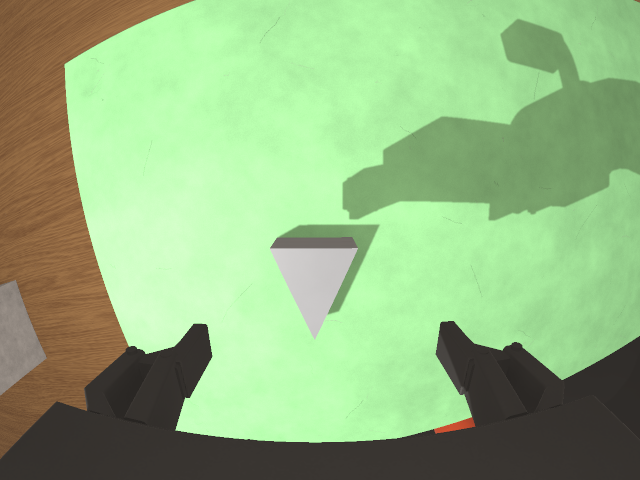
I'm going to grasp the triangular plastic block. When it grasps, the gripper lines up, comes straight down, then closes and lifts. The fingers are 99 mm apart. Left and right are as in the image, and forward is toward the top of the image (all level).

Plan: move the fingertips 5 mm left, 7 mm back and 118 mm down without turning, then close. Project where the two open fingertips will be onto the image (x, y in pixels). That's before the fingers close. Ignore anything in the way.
[252, 274] and [379, 273]

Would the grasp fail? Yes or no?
No

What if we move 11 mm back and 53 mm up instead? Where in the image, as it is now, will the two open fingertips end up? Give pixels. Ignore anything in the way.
[170, 444] and [480, 440]

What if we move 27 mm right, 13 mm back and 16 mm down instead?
[276, 351] and [470, 342]
